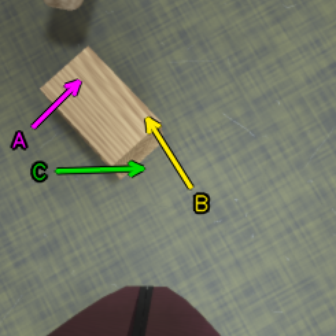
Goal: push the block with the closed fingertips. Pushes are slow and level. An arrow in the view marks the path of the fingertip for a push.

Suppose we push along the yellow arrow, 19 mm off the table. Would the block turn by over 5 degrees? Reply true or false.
true
